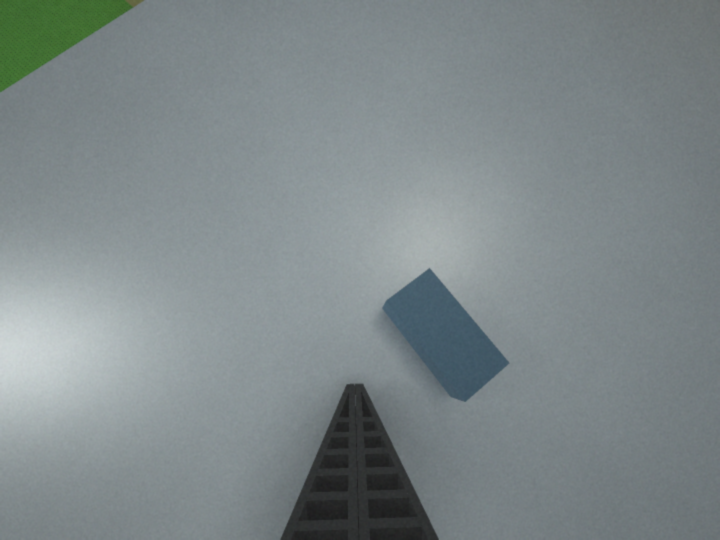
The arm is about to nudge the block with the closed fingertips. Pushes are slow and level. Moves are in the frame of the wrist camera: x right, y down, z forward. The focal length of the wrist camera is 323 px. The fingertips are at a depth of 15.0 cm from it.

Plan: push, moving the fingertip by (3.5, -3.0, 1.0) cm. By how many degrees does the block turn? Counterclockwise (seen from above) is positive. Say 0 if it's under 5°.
-24
